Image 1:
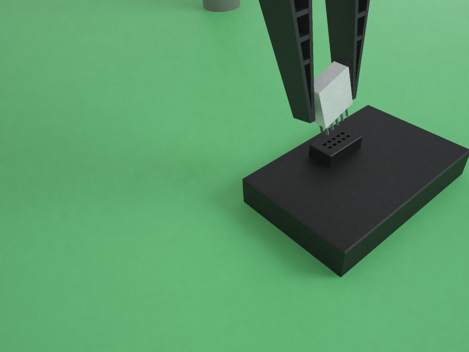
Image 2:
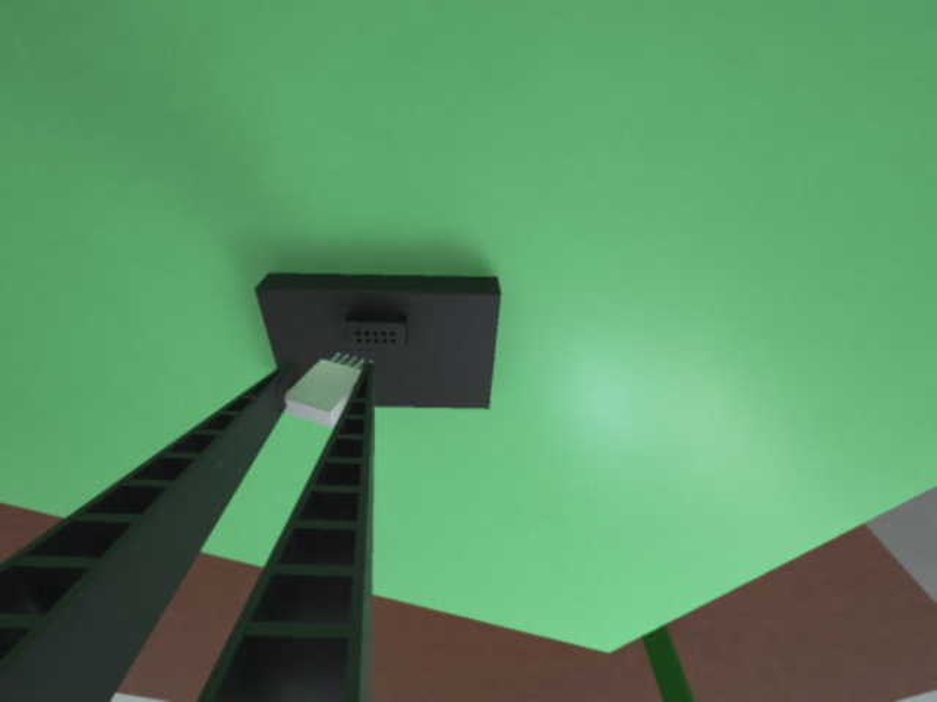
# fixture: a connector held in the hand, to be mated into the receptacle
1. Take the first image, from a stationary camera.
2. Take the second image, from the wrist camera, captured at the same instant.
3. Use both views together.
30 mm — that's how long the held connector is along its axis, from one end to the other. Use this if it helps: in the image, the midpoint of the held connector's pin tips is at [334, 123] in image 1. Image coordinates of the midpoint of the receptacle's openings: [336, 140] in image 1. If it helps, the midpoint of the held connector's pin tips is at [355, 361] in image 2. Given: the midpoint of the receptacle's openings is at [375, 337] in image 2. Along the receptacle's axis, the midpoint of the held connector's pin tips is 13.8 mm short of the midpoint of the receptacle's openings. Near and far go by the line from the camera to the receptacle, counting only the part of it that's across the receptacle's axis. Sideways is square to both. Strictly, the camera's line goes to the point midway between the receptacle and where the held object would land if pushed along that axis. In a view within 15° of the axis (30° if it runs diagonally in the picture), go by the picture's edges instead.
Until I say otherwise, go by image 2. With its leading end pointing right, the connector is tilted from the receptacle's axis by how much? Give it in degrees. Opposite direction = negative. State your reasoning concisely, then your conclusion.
Leading end at [355, 361]
20 mm back along its center line: [325, 394]
If it were straight, that would be at [343, 396]
The difference has a component of 18.5 px left
At about 2.97 px/mm, that's 18.5 / 2.97 = 6.2 mm
Its tail end leans asin(6.2 / 20) = 18° that way, so its leading end points right
Answer: 18
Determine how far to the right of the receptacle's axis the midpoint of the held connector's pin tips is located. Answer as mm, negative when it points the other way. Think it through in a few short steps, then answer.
Leading end at [355, 361], receptacle at [375, 337]
Gap along the axis ≈ 13.8 mm
Pushed straight in, it lands at [362, 341]
Its miss has a component of 11.8 px left
Scale that way ≈ 2.48 px/mm
Offset = 11.8 / 2.48 = 4.8 mm
Answer: -4.8
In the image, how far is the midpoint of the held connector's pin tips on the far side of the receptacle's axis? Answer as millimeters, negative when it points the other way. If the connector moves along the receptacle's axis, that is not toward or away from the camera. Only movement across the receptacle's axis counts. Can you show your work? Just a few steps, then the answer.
Image 2: leading end at [355, 361], receptacle at [375, 337]
Image 1: leading end at [334, 123], receptacle at [336, 140]
Let g be the gap along the axis, d the offset away from image 2's camera, and s the offset to the right in image 2
s ≈ -4.8 mm
In image 2 it looks 10.9 mm out along the axis: 0.57 g + 0.82 d + 0.02 s = 10.9
In image 1 it looks 7.9 mm out along the axis: 0.82 g - 0.47 d + 0.33 s = 7.9
Solving: g = 13.8 mm, d = 3.8 mm
Answer: 3.8
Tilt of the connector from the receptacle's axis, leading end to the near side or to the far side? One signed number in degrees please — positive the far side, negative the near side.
-8
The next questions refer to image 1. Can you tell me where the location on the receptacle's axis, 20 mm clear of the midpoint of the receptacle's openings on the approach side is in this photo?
[340, 105]
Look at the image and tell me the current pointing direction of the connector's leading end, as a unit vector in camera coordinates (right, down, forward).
[0.30, 0.56, 0.77]
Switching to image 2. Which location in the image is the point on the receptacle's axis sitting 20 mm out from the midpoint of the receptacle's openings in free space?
[367, 367]
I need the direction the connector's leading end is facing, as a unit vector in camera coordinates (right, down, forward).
[0.35, -0.55, 0.76]
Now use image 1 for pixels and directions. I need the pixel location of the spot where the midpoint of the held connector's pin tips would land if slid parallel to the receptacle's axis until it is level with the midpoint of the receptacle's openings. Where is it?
[331, 146]
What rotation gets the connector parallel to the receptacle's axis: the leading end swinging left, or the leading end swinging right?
left
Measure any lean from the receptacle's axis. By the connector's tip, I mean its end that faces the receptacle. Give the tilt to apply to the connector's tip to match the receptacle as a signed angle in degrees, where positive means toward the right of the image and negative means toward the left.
-11°
